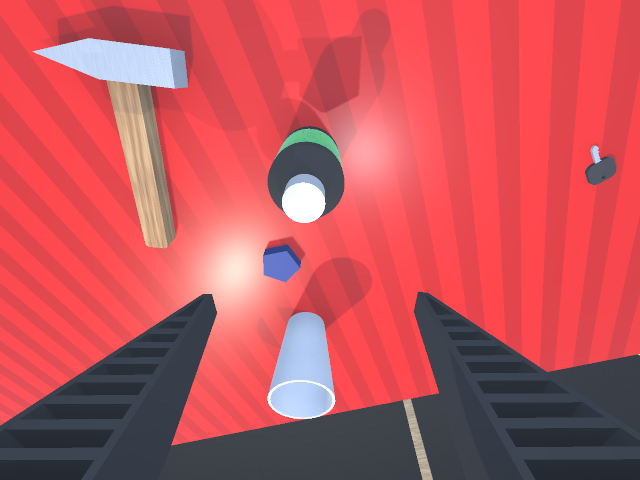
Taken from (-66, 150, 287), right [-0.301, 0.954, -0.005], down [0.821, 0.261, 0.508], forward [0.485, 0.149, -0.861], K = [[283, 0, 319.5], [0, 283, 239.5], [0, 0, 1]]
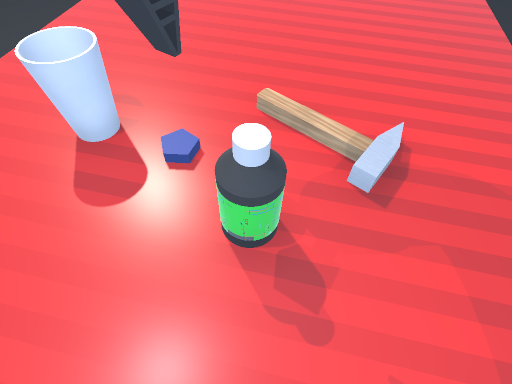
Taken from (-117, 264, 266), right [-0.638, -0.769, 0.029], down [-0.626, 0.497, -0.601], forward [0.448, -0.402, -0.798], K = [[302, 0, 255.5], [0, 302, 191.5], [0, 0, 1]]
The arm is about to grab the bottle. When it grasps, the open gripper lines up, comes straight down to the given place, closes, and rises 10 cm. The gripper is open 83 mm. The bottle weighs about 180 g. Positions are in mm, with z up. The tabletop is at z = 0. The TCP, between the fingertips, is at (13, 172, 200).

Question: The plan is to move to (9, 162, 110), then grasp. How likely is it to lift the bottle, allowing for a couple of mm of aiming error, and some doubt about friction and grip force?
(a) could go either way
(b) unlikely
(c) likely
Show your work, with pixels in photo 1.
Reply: Open fingertips: (243, 202) and (366, 200)
Their height above the table: 110 mm
Way in: clear.
The fingers overlap it by 8 mm from their tips.
Width at the pads: 27 mm
Once gripped, the pads press on it head-on.
Weight: about 180 g
Center of mass: (308, 171), 2 mm horizontally from the middle of where it's gripped
The pads can hold that.
Answer: c

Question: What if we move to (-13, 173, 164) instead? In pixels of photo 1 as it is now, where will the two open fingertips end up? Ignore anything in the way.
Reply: (247, 213) and (421, 211)

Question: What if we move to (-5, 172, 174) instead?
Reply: (237, 236) and (417, 234)

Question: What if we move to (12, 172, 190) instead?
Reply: (221, 288) and (410, 286)

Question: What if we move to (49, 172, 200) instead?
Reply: (205, 357) and (380, 356)

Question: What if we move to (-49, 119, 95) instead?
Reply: (194, 86) and (333, 84)

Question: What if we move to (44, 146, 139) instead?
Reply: (199, 262) and (329, 261)

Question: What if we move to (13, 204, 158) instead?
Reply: (297, 265) and (447, 263)

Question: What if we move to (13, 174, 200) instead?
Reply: (219, 304) and (419, 303)
